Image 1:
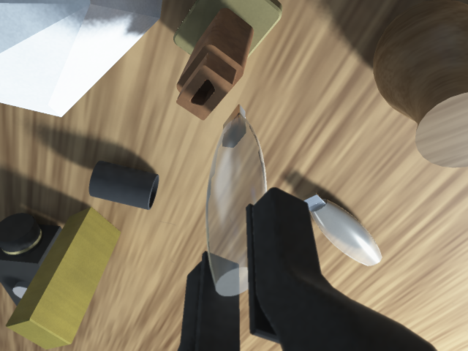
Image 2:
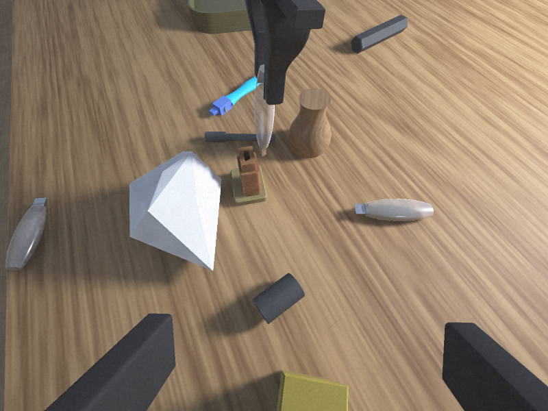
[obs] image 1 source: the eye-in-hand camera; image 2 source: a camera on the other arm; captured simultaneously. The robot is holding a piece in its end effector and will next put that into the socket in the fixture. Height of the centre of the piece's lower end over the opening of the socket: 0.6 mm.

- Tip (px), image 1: (235, 116)
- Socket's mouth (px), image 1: (203, 94)
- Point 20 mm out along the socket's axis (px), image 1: (188, 135)
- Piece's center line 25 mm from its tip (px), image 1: (235, 171)
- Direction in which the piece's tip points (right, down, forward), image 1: [0.00, -0.65, 0.76]
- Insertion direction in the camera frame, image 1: [0.14, -0.67, 0.73]
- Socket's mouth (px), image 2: (246, 155)
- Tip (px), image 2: (262, 152)
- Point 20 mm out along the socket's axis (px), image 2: (243, 134)
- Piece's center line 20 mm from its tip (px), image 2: (263, 128)
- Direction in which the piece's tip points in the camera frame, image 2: [-0.05, 0.60, 0.80]
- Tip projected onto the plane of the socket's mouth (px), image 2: (262, 152)
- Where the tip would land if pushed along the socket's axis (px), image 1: (235, 115)
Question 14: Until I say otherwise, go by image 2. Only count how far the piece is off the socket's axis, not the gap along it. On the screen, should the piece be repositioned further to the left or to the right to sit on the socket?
It should be repositioned further to the left.
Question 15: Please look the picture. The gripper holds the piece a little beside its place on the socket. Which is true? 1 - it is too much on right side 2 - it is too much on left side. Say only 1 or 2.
1
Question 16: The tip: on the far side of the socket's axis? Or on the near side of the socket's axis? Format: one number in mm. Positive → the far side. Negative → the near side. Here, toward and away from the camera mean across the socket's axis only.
1.0
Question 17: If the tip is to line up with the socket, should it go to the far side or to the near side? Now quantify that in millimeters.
Near side, 1.0 mm
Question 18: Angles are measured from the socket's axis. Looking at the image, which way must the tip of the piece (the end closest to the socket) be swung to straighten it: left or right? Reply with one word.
right
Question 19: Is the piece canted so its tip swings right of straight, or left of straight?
Left
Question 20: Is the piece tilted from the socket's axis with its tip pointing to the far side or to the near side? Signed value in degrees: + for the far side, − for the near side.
-7
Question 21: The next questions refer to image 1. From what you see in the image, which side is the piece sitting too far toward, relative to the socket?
The right
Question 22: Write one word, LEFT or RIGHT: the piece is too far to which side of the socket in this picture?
RIGHT
